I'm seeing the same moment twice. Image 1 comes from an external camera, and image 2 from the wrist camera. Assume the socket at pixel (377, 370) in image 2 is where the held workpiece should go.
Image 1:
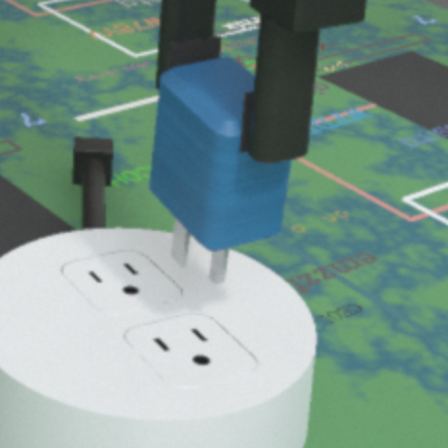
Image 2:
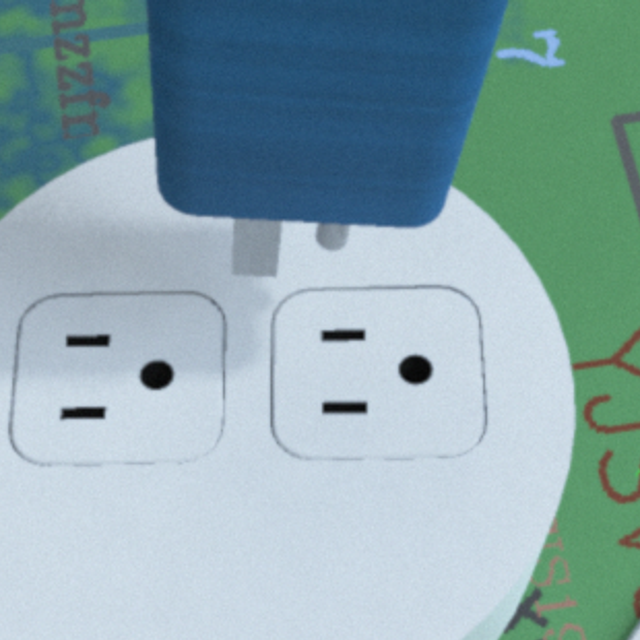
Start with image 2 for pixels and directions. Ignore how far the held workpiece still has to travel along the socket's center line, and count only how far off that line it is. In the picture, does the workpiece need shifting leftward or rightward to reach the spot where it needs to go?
It needs shifting rightward.
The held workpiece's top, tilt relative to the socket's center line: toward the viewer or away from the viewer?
toward
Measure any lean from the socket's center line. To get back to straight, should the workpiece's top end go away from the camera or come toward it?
Away
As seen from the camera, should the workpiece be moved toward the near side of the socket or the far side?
near
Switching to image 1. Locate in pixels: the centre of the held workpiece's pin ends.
(206, 267)
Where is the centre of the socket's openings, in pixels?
(190, 349)
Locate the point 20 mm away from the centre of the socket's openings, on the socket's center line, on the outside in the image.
(194, 287)
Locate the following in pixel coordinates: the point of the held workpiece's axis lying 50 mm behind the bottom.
(224, 122)
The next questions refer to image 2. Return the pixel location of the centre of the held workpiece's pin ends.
(290, 236)
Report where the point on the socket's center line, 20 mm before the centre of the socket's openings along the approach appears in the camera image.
(379, 292)
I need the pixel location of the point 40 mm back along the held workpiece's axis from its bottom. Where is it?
(316, 15)
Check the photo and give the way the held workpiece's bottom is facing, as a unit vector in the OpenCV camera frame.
[-0.10, 0.29, 0.95]
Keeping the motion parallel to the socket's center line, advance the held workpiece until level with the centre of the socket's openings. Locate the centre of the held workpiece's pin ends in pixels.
(296, 305)
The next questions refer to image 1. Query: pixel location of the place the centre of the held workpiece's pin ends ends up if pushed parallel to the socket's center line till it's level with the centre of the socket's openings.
(202, 318)
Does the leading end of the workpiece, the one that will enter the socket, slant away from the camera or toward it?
away
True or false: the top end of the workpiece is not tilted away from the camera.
True
